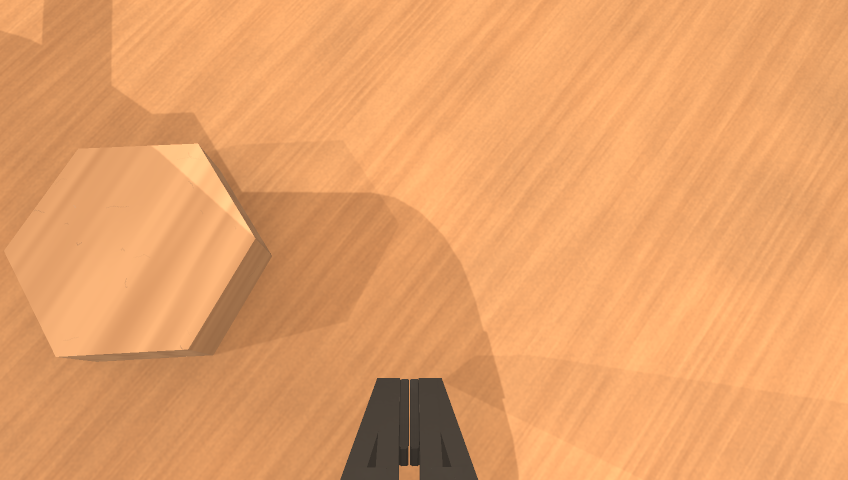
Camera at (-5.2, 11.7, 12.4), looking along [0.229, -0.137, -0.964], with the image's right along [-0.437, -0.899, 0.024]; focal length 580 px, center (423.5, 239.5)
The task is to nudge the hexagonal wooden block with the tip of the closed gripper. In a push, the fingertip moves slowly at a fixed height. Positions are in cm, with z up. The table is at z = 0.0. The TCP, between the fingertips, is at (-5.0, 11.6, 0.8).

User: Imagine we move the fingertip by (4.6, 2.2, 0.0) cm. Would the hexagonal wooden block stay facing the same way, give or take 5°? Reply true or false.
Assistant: false

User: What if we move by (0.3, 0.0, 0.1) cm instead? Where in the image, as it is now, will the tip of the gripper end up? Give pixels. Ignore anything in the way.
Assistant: (403, 374)

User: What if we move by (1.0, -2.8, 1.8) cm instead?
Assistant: (533, 259)

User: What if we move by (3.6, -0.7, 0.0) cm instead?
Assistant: (363, 213)
